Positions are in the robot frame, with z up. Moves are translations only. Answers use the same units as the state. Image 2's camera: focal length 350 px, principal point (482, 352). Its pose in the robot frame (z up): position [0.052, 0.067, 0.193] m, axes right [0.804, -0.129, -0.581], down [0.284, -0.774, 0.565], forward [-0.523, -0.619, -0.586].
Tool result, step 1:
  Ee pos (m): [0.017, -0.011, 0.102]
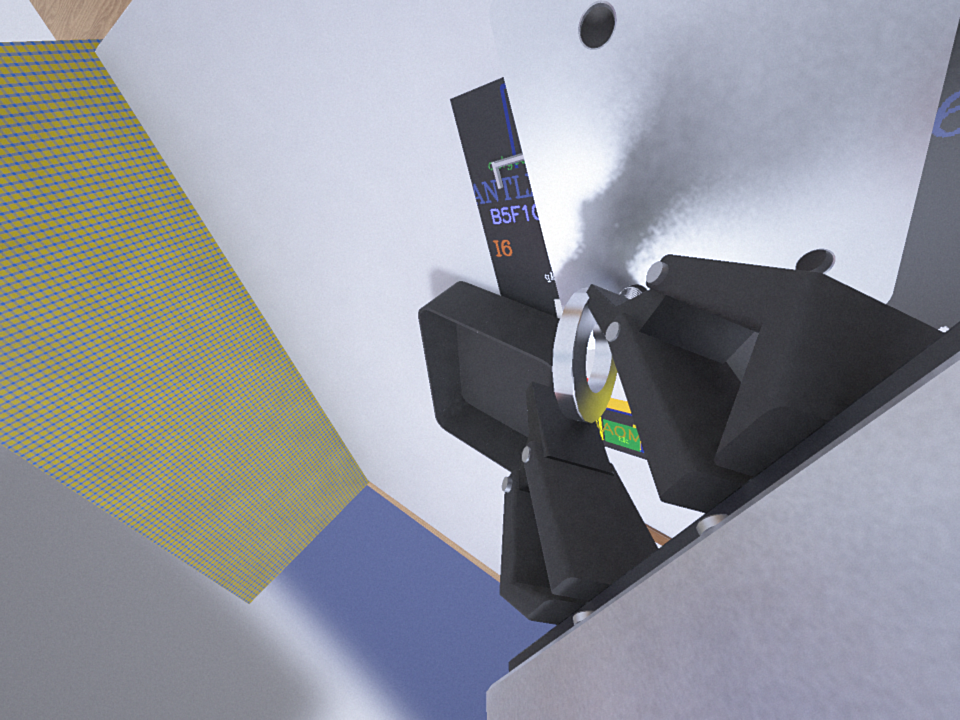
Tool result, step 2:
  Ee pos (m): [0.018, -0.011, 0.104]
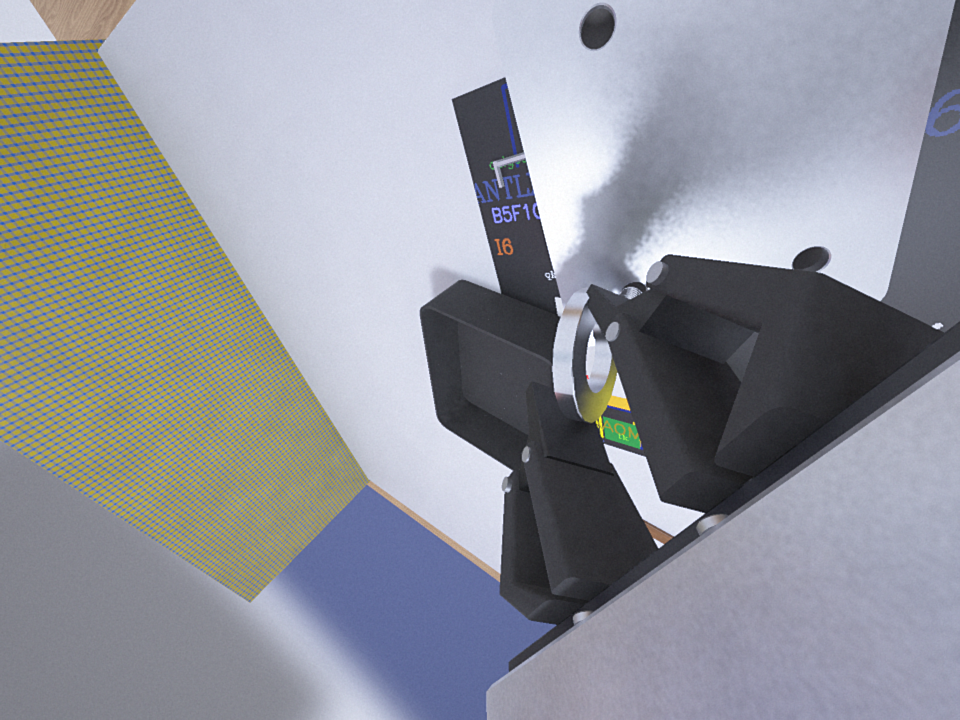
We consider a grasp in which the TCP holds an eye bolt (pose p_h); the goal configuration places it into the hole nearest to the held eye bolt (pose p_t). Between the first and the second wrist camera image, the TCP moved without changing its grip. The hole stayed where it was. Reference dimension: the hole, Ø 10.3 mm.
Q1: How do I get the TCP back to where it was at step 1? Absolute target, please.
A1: [0.017, -0.011, 0.102]
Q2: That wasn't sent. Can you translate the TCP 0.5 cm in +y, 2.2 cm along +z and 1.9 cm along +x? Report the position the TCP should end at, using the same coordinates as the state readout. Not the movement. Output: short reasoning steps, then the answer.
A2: Now at [0.018, -0.011, 0.104]
Move by [0.019, 0.005, 0.022]
x: 0.018 + 0.019 = 0.037
y: -0.011 + 0.005 = -0.006
z: 0.104 + 0.022 = 0.126
Answer: [0.037, -0.006, 0.126]
